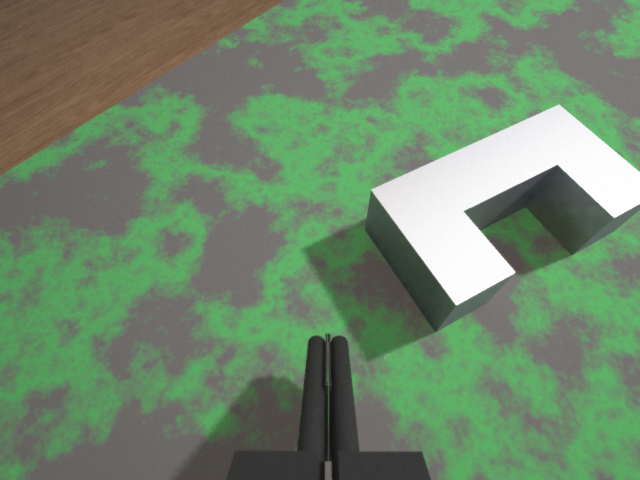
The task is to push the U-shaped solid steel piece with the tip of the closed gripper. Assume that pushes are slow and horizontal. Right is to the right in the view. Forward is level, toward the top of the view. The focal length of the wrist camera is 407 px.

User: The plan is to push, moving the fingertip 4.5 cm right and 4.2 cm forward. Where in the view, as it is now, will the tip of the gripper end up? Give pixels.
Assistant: (447, 252)

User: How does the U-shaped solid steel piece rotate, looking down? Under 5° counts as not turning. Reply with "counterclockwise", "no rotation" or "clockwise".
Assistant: no rotation

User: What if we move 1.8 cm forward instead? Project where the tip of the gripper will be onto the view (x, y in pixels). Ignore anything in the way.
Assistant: (327, 313)
